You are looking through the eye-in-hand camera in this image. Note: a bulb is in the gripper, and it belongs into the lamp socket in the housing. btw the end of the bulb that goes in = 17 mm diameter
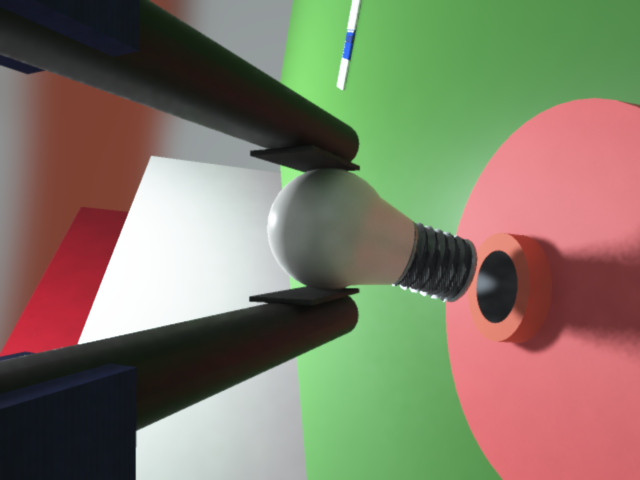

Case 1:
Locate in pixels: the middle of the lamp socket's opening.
(495, 286)
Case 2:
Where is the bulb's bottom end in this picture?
(459, 271)
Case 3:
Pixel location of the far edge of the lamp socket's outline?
(476, 284)
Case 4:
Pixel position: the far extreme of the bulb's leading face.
(445, 270)
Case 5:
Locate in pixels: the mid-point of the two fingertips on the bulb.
(333, 229)
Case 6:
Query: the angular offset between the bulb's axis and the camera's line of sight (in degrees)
62.9
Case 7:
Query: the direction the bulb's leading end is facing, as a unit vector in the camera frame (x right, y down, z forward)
[0.94, 0.30, 0.19]
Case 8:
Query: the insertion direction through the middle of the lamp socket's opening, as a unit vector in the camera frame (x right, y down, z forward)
[0.97, 0.10, 0.20]
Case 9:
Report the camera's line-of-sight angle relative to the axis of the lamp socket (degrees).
58.1
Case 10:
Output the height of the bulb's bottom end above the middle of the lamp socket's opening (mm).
10
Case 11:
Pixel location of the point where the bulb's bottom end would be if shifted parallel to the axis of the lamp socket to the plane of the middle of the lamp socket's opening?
(495, 274)
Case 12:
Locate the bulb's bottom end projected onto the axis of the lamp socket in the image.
(459, 283)
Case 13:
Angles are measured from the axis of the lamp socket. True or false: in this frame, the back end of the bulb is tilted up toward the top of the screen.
True
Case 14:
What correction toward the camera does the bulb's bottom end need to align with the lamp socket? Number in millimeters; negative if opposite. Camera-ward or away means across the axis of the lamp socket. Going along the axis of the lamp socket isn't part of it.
0
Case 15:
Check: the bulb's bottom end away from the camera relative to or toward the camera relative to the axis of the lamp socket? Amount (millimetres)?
0 mm
